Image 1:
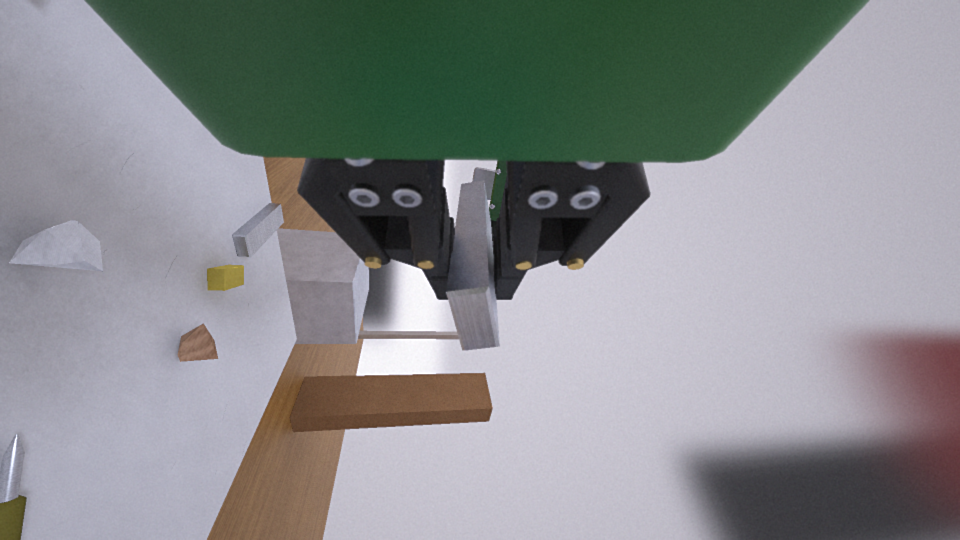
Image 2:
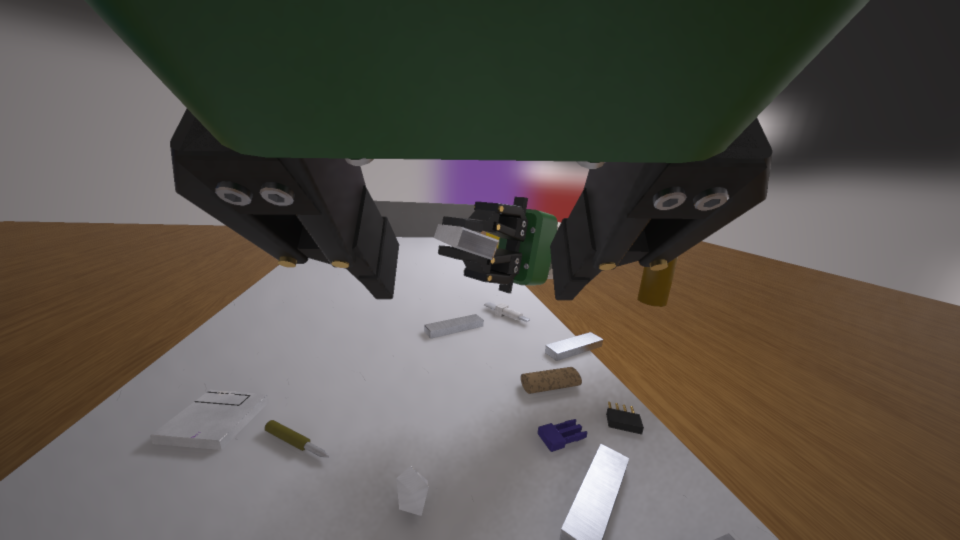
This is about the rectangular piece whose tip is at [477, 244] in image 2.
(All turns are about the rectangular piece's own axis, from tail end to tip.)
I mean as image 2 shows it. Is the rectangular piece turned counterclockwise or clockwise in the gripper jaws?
clockwise
